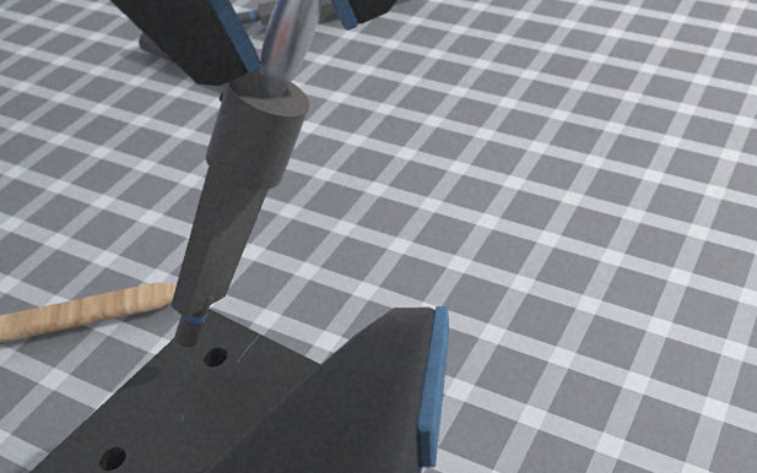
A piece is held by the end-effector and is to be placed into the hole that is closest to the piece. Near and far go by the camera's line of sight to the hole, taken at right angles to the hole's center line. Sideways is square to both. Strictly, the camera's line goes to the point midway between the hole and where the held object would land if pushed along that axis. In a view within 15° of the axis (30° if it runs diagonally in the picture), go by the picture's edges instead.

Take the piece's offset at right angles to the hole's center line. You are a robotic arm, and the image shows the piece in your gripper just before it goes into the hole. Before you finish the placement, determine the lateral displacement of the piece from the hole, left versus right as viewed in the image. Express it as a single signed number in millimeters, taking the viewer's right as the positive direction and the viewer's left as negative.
-3.3 mm
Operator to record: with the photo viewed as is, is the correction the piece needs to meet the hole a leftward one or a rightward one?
Rightward
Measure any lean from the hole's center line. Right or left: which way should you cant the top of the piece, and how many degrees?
Left, 28 degrees
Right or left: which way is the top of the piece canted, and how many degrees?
Right, 28 degrees
